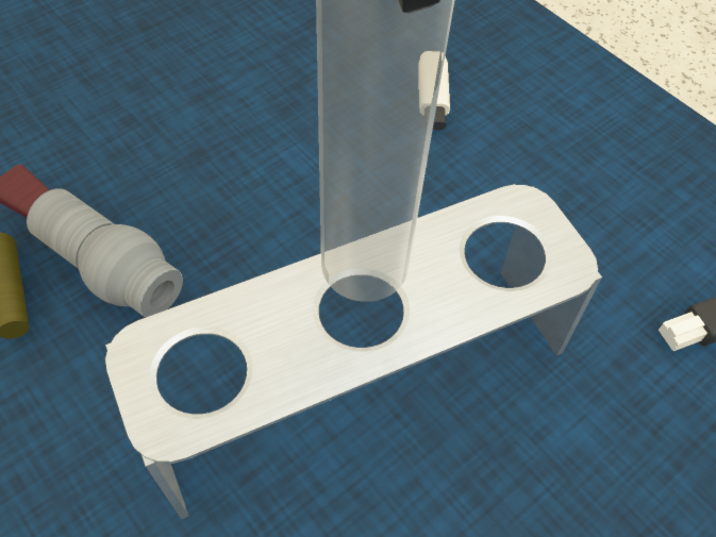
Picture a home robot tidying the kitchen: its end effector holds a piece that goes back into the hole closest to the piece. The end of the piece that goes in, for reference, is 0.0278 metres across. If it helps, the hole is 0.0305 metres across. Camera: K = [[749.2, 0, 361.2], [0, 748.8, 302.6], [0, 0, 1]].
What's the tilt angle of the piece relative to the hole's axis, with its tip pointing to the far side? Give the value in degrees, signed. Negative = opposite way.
2
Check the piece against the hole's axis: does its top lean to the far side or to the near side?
near side
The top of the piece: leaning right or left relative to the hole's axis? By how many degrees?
right, 1°
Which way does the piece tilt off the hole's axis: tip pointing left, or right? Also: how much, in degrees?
left, 1°
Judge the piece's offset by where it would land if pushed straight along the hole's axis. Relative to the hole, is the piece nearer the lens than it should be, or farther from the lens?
Nearer
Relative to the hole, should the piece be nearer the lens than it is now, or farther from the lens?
Farther
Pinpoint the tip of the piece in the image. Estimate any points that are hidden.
(364, 265)
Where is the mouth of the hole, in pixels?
(361, 308)
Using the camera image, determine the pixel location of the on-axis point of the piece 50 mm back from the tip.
(372, 162)
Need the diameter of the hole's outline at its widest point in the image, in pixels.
86 px
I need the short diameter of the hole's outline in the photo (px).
73 px
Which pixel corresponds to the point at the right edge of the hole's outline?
(404, 309)
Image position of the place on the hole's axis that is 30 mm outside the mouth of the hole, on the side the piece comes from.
(362, 260)
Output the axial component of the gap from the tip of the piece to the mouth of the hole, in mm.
30.3 mm
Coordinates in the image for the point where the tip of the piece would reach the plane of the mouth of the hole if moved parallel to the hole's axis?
(363, 314)
